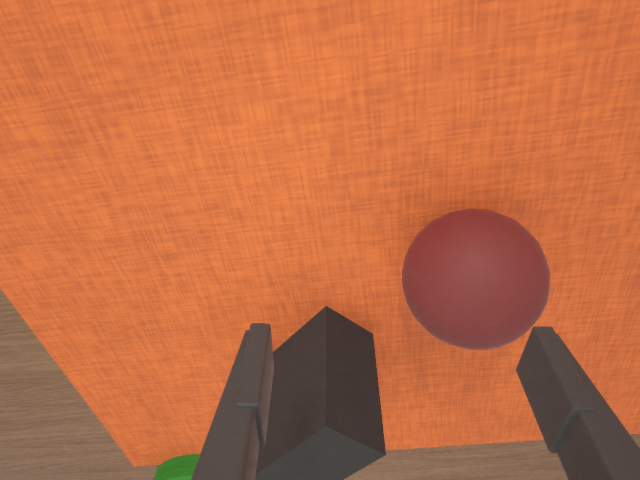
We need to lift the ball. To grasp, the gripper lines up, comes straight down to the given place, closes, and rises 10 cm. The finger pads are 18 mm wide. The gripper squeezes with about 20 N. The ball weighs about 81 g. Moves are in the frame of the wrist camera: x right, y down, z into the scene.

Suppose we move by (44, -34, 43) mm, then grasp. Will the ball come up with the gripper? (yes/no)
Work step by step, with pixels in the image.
Open fingertips: (392, 237) and (584, 239)
Their height above the table: 42 mm
Way in: clear.
The fingers overlap it by 13 mm from their tips.
They meet a corner or a slope.
That's too steep for friction to hold.
Answer: no
